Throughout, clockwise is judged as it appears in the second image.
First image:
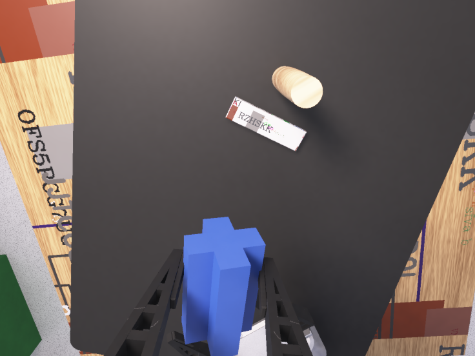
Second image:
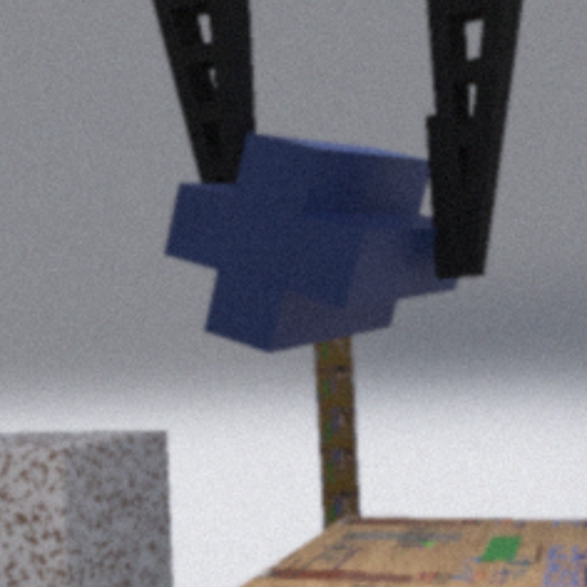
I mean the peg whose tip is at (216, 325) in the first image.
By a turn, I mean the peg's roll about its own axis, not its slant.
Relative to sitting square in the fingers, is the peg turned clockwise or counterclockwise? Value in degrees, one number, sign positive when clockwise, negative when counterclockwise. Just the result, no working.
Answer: 19
